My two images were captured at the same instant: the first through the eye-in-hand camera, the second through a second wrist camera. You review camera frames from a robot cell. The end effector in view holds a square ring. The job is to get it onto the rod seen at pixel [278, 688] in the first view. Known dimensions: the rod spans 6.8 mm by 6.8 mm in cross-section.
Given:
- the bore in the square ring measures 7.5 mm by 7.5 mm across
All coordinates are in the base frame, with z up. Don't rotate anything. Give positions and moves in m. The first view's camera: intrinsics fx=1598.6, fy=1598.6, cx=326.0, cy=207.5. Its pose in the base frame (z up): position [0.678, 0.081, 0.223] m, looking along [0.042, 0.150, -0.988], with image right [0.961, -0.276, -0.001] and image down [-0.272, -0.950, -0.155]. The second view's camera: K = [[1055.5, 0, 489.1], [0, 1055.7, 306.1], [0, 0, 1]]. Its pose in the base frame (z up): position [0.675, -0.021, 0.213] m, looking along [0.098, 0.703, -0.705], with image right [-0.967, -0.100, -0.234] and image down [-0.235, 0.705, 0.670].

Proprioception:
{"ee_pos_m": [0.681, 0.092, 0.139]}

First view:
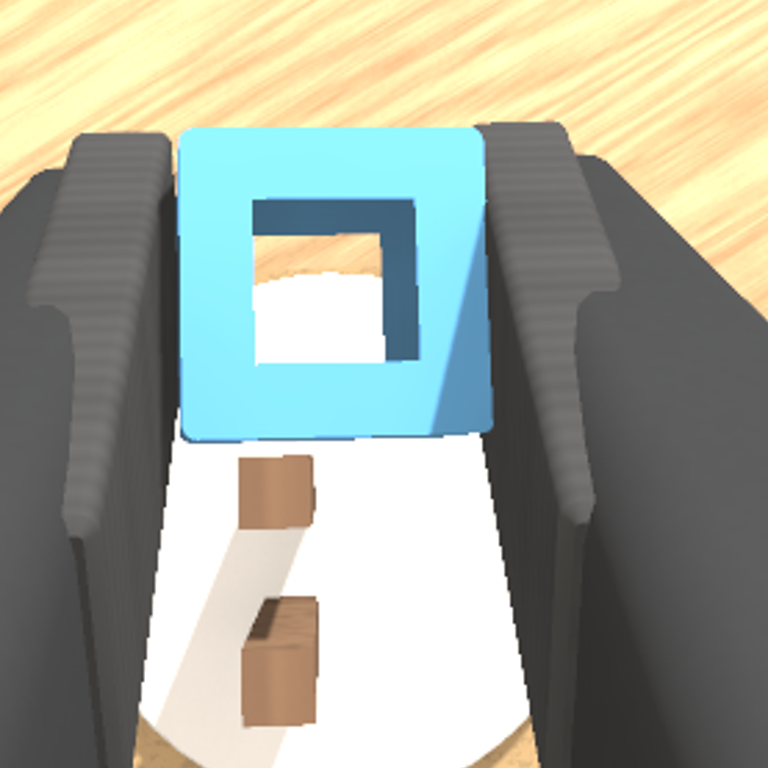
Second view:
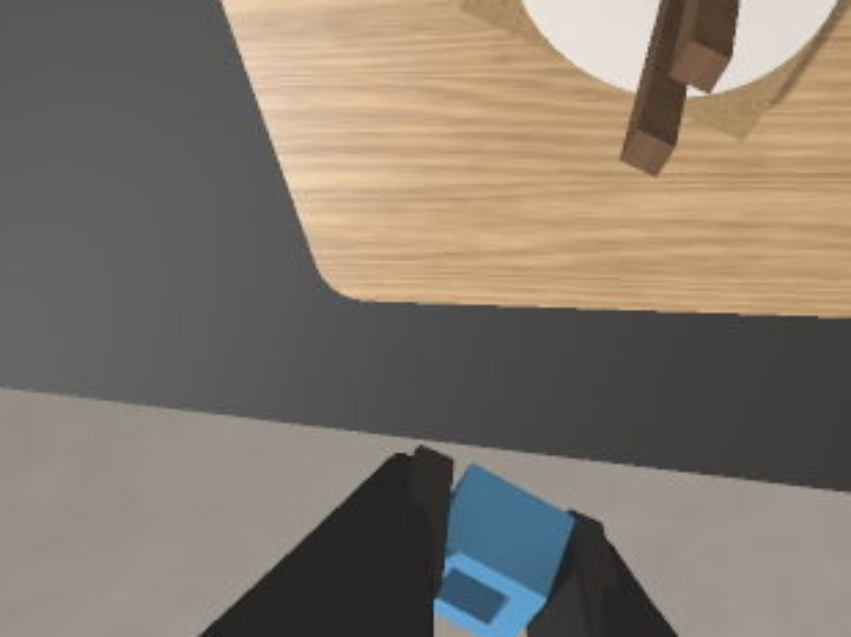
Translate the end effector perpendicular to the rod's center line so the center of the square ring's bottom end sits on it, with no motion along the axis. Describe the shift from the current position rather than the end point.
[-0.012, -0.027, 0.000]
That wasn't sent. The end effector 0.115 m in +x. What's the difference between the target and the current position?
[0.115, 0.000, 0.000]
